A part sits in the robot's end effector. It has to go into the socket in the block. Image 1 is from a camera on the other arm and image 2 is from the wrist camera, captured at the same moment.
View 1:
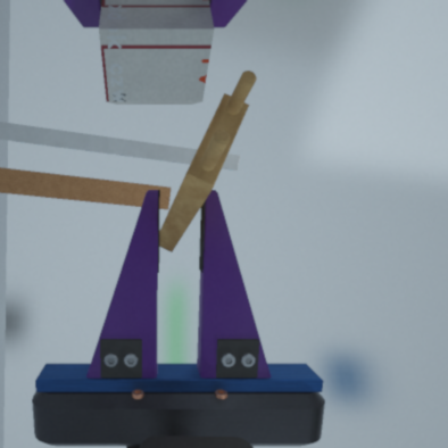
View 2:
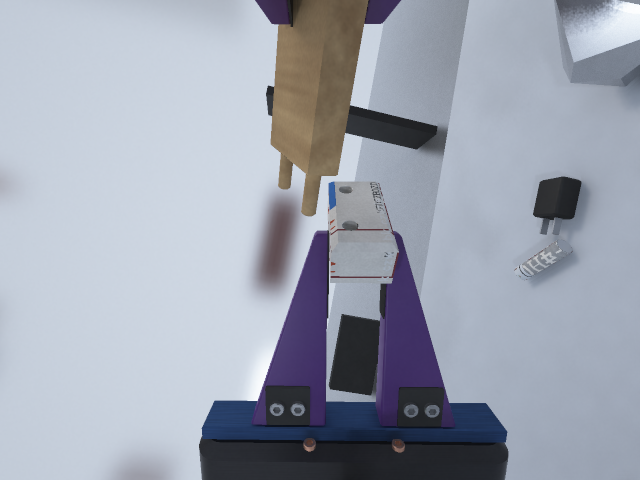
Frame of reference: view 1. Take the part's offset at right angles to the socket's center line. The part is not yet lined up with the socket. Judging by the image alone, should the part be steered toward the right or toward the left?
Toward the left
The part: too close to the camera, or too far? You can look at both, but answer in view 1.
Too close
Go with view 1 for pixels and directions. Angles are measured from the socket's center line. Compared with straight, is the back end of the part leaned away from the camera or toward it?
Away from the camera
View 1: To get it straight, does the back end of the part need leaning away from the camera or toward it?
Toward the camera
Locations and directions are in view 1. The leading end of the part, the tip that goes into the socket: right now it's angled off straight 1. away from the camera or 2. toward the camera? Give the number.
2
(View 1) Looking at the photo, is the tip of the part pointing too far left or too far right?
It's pointing too far right.
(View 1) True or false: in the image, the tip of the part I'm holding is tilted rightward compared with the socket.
True
